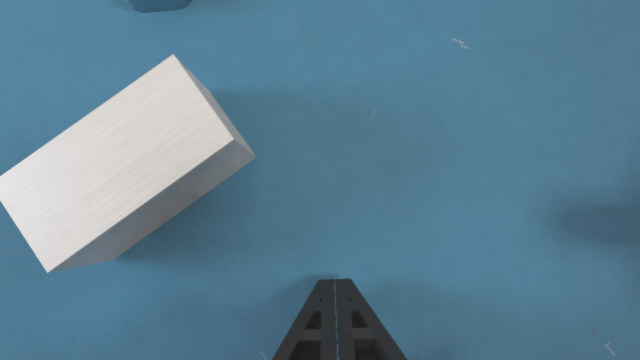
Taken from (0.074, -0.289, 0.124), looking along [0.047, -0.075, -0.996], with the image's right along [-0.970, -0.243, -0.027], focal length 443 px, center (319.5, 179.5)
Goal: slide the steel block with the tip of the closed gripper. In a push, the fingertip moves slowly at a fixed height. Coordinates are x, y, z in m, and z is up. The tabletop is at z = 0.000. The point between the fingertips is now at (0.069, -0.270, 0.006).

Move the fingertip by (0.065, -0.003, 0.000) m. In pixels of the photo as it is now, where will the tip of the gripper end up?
(103, 221)

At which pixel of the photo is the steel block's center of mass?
(139, 168)

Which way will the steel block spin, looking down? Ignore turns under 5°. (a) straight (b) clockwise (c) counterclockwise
b

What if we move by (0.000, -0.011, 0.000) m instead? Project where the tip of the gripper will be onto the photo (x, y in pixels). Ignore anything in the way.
(345, 251)
